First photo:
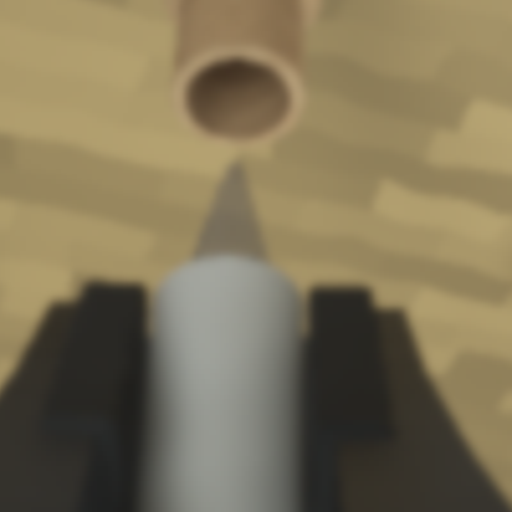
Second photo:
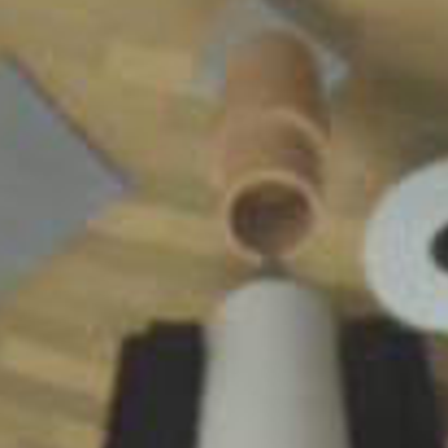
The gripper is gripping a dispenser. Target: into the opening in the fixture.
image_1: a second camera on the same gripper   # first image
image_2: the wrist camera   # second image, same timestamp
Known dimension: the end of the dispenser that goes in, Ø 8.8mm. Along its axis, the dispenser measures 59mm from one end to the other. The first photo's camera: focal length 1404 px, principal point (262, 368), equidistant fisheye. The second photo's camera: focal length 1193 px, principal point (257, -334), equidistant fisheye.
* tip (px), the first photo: (234, 168)
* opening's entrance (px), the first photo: (237, 99)
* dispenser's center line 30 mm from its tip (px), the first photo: (224, 414)
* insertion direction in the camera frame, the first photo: [0.02, -0.77, 0.63]
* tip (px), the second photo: (272, 257)
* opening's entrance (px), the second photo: (271, 218)
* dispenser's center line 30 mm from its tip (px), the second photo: (273, 393)
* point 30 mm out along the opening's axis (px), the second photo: (273, 337)
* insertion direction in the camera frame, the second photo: [0.01, 0.01, 1.00]
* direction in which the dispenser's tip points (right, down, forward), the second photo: [0.01, 0.01, 1.00]
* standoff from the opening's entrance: 11 mm
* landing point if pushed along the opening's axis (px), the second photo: (271, 220)
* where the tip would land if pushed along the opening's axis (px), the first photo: (237, 98)
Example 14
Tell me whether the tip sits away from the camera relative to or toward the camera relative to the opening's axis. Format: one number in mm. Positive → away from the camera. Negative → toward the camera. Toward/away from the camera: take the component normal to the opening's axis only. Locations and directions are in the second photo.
0
